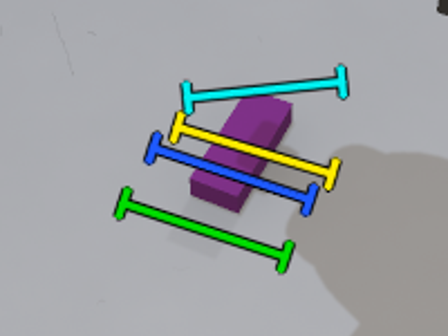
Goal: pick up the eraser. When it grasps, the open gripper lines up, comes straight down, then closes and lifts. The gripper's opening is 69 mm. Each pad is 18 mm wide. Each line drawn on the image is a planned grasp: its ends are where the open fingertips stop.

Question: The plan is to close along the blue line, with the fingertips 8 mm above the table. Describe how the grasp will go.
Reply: It's held firmly, and lifts cleanly.
